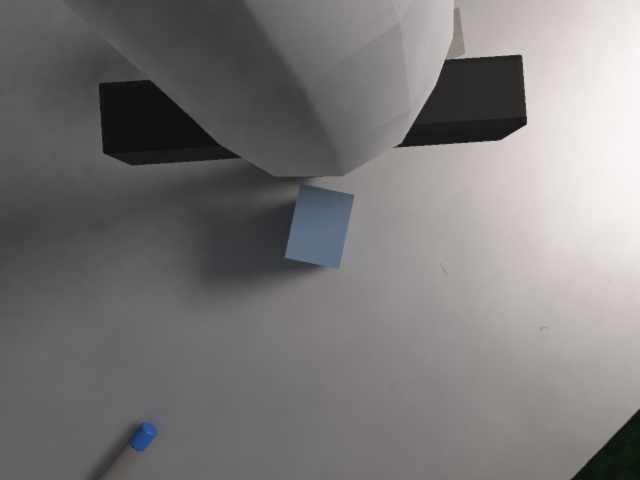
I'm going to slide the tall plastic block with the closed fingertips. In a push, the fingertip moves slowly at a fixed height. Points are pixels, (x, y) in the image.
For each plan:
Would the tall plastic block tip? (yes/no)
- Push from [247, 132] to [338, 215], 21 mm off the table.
no
